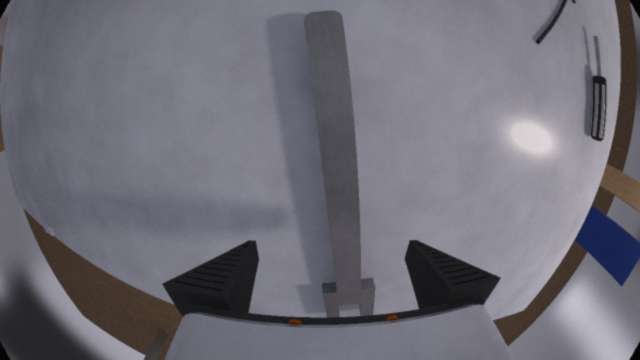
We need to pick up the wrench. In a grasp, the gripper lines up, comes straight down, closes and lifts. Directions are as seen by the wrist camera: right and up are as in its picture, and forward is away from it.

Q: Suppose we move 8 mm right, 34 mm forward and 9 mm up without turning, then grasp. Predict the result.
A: It's held firmly, and lifts cleanly.

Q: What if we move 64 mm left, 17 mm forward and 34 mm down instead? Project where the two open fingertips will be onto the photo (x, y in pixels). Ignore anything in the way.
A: (186, 278) and (299, 292)

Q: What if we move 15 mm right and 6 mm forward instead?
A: (286, 248) and (425, 244)

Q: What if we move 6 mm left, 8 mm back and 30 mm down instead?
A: (248, 301) and (396, 301)

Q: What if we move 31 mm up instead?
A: (255, 195) and (409, 196)

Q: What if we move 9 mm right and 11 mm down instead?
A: (274, 269) and (419, 265)

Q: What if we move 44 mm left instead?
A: (191, 244) and (331, 253)
